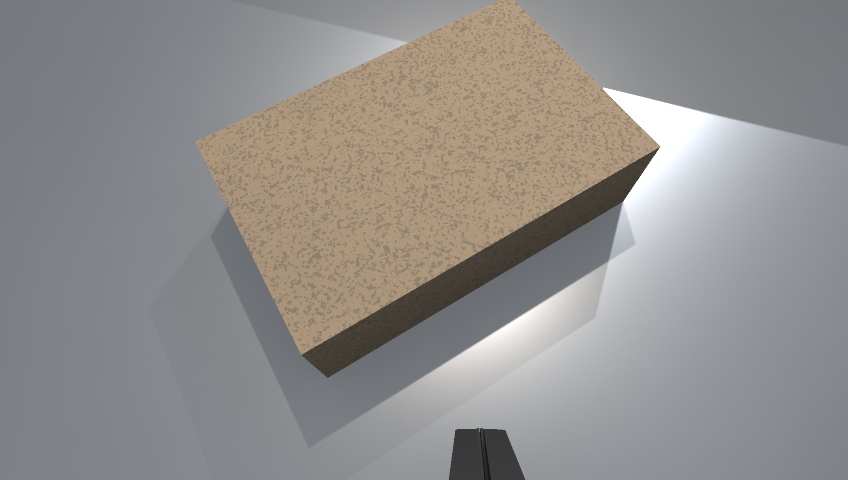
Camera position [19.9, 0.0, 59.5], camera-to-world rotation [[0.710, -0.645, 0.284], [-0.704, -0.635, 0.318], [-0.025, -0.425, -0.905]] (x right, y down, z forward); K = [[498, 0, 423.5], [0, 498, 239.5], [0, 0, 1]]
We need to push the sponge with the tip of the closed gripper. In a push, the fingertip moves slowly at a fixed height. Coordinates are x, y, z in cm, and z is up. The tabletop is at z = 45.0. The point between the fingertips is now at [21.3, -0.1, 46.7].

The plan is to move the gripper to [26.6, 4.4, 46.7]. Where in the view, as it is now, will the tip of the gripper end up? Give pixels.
[489, 186]

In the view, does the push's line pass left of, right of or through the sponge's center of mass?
Right of it

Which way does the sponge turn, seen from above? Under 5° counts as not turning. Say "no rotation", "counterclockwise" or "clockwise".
counterclockwise

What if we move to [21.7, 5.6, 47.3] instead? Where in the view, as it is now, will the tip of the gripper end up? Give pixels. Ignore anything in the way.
[335, 258]

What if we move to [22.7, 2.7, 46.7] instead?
[438, 315]

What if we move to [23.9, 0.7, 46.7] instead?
[523, 335]

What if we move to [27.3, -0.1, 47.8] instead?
[641, 253]
